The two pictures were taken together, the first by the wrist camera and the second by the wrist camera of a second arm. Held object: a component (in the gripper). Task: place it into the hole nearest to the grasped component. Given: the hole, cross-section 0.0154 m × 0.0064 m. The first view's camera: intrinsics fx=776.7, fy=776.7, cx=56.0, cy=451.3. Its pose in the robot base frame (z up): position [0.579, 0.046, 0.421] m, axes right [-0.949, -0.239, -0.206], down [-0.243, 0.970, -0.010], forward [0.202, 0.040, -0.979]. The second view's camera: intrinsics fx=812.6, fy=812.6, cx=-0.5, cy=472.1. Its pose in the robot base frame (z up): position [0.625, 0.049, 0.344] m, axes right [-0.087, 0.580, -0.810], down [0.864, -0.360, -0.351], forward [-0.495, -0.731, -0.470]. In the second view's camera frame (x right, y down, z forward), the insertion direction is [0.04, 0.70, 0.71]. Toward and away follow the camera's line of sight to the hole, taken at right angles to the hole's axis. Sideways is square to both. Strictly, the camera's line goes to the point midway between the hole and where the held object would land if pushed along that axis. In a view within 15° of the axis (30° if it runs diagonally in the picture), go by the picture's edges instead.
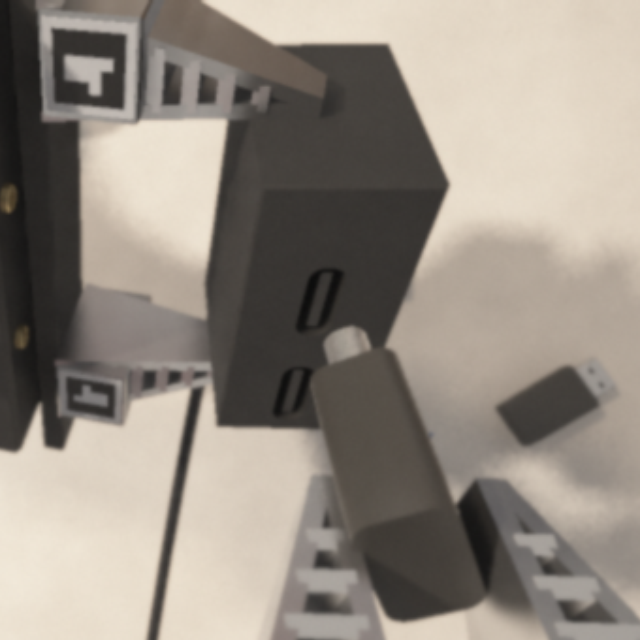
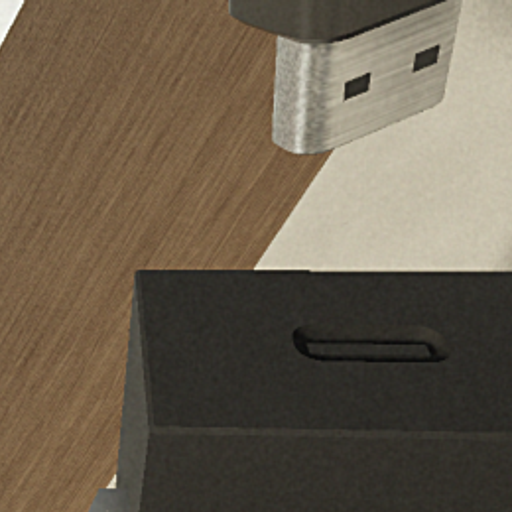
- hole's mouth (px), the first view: (319, 303)
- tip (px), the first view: (354, 365)
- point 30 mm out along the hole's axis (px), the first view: (348, 434)
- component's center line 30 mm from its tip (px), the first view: (401, 513)
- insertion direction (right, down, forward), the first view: [0.07, -0.78, 0.62]
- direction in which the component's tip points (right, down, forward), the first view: [0.08, -0.68, 0.73]
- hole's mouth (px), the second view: (370, 342)
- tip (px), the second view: (357, 119)
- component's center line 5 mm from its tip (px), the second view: (365, 56)
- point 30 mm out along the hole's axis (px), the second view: (482, 20)
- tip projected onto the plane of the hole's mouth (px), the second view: (297, 340)
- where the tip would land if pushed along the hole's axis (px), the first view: (331, 270)
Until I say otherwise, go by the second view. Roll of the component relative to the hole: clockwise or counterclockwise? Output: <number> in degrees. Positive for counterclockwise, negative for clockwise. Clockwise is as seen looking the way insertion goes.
+28
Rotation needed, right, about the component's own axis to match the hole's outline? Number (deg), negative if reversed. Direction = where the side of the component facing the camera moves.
-28
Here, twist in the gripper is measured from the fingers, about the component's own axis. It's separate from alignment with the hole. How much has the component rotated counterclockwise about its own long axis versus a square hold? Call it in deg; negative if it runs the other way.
+28
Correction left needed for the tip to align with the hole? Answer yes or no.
no
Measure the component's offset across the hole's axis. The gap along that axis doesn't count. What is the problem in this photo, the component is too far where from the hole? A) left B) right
A
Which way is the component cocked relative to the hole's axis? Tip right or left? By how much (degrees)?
right, 7°
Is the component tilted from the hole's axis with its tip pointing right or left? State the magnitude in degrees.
right, 7°
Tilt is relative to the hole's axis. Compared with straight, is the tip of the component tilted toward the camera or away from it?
The tip is tilted 4° away from the camera.
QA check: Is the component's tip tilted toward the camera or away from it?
The tip is tilted 4° away from the camera.
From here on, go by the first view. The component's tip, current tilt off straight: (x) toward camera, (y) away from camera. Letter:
y
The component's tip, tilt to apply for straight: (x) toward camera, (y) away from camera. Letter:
x
